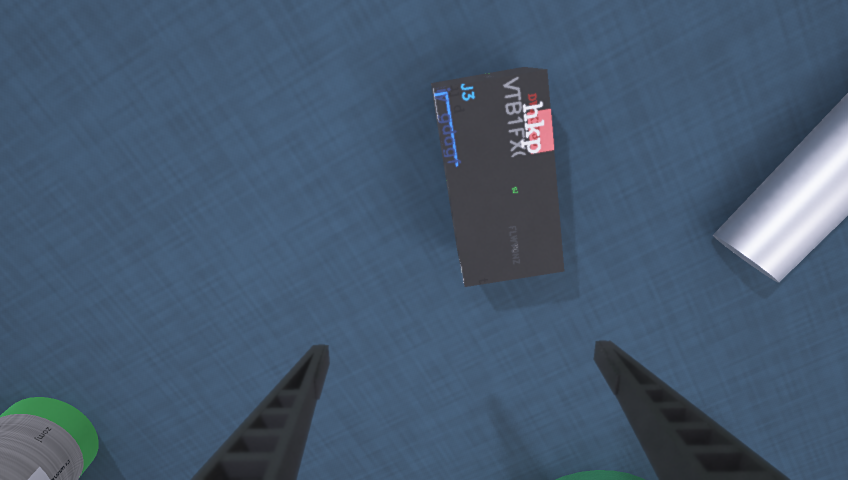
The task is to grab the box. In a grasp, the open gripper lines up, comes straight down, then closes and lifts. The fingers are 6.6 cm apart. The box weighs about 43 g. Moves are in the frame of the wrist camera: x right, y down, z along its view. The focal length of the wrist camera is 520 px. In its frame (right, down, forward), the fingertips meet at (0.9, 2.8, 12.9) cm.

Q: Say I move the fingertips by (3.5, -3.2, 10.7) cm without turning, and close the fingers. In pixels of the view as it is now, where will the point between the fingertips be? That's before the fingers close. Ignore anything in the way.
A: (522, 230)

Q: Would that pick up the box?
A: Yes.

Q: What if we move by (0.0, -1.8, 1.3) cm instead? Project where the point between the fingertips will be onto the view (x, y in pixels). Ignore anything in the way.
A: (458, 274)

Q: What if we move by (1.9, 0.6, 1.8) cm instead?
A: (523, 359)
